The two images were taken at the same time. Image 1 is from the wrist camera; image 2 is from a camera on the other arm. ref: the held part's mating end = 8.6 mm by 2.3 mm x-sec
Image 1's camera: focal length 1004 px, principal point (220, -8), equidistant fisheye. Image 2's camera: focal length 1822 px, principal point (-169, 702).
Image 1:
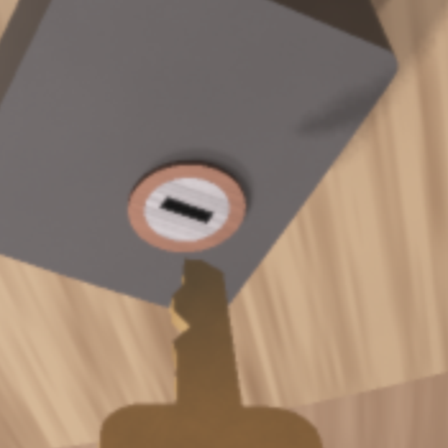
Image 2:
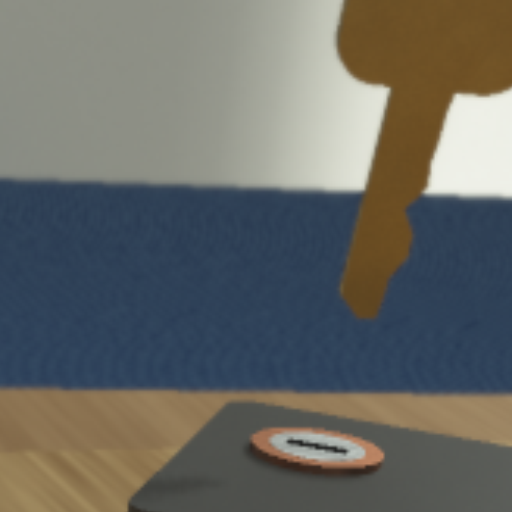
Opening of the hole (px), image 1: (186, 210)
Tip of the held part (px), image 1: (192, 265)
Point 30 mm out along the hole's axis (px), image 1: (199, 339)
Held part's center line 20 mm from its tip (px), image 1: (200, 349)
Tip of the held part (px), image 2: (365, 315)
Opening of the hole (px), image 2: (317, 446)
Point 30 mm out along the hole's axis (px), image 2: (352, 252)
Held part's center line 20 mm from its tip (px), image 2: (400, 180)
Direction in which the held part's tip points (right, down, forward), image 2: [-0.08, 0.82, 0.57]
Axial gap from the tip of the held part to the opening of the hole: 22.7 mm
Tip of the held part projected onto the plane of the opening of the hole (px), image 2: (336, 464)
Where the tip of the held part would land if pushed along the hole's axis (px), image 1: (183, 171)
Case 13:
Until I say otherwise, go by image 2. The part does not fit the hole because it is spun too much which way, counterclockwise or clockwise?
counterclockwise
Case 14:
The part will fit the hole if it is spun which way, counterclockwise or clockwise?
clockwise
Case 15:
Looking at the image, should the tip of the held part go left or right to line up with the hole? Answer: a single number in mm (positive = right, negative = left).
-3.4
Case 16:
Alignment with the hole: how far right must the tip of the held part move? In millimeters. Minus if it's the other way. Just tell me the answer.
-3.4
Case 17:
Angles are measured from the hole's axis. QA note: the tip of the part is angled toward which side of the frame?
Left
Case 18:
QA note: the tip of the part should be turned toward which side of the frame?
Right
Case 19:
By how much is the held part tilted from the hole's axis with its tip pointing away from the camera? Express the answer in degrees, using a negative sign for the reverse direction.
+9
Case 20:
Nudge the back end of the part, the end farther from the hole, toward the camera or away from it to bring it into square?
Away from it
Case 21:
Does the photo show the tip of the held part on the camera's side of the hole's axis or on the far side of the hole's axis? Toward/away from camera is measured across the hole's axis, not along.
Camera's side
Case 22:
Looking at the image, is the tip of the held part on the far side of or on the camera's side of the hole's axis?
Camera's side
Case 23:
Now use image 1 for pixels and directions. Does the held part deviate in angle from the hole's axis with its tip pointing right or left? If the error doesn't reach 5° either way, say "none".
none
